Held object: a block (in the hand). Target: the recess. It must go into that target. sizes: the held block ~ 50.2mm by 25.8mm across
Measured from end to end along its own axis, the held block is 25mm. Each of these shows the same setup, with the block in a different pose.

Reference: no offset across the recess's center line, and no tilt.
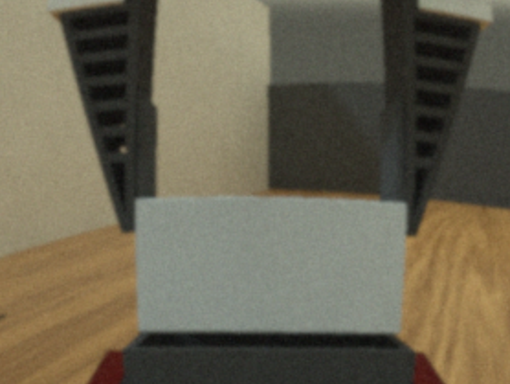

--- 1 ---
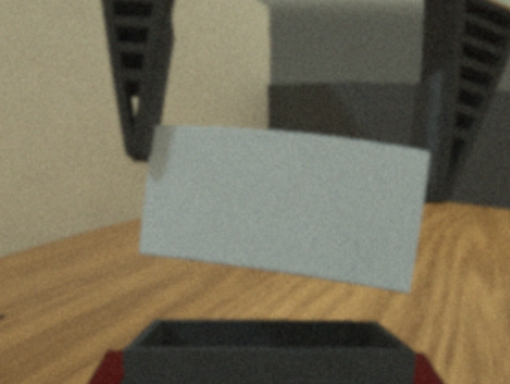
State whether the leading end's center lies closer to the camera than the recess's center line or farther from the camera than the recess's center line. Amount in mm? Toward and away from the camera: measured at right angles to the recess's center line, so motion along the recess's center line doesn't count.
3 mm closer

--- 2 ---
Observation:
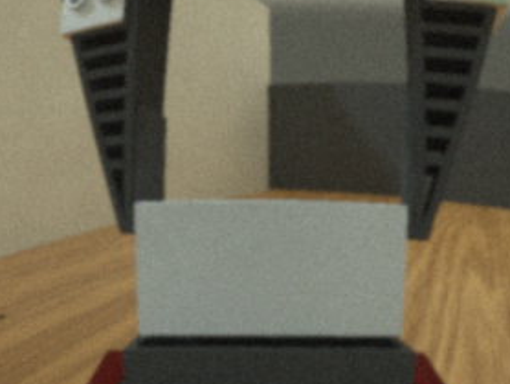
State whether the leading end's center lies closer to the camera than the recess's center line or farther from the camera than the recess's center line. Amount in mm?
0 mm

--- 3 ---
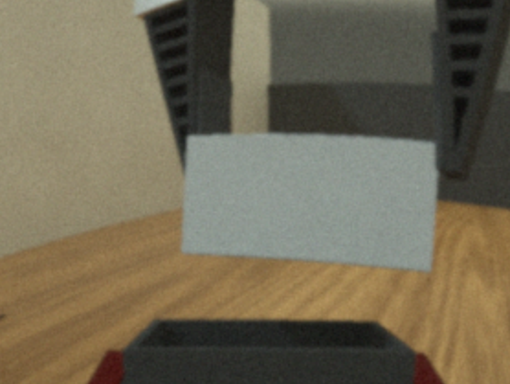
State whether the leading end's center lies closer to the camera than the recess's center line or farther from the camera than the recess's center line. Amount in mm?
6 mm farther

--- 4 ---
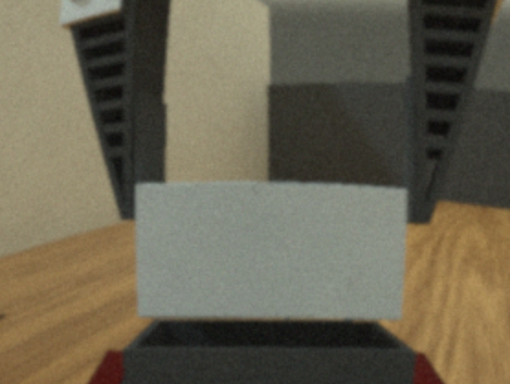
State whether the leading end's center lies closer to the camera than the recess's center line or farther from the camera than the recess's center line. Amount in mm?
0 mm

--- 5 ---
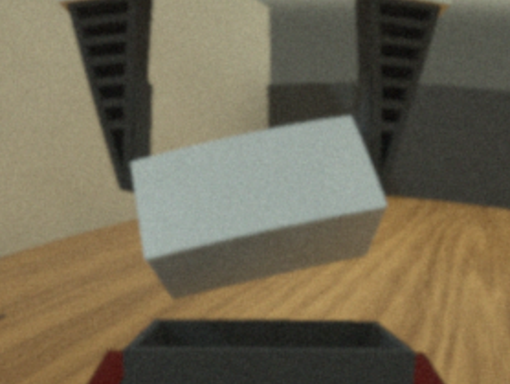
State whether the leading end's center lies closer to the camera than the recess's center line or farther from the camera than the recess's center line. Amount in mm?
6 mm farther
